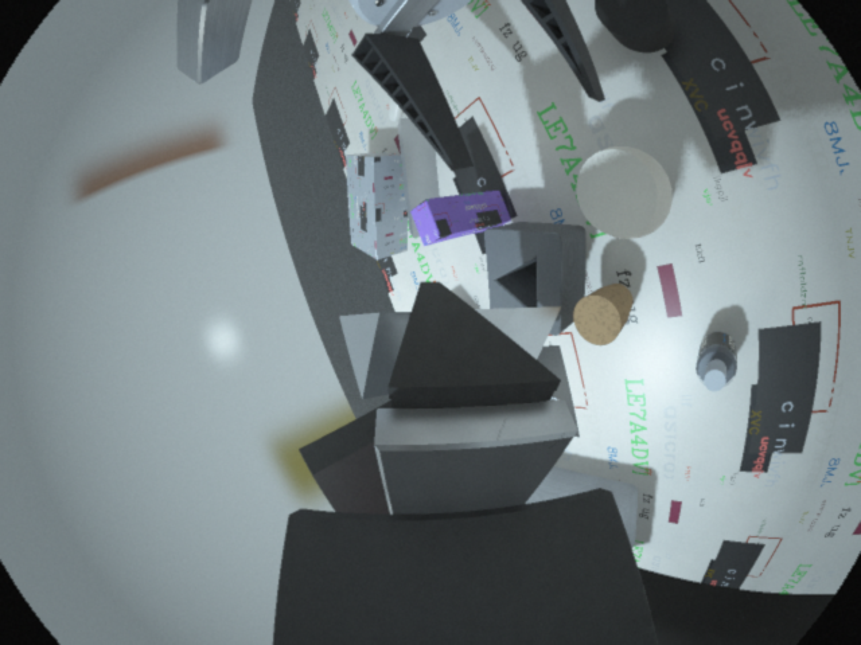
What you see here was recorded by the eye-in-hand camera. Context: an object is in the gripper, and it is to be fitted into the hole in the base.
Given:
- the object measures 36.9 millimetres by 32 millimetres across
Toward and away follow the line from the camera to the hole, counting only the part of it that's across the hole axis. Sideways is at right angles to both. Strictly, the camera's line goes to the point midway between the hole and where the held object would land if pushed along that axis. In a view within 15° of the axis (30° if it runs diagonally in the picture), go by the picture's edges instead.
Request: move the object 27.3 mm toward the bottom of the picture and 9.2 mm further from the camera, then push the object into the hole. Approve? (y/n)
No. That move goes the wrong way. Swing the object's rear end 16° toward the bottom of the picture and 9° further from the camera, pivoting on its tip. Roll it 15° anticlockwise, as seen from its rear end. Move the object 27.3 mm toward the top of the picture and 9.2 mm further from the camera. Then slide it straight in.

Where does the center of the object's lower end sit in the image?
[535, 325]

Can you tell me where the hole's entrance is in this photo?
[521, 285]

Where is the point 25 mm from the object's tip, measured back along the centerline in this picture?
[511, 328]

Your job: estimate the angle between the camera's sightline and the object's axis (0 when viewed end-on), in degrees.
33

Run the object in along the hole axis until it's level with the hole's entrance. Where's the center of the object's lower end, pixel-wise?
[550, 315]

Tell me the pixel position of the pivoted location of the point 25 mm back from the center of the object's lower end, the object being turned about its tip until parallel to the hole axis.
[511, 341]

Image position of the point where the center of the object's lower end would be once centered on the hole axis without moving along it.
[505, 292]
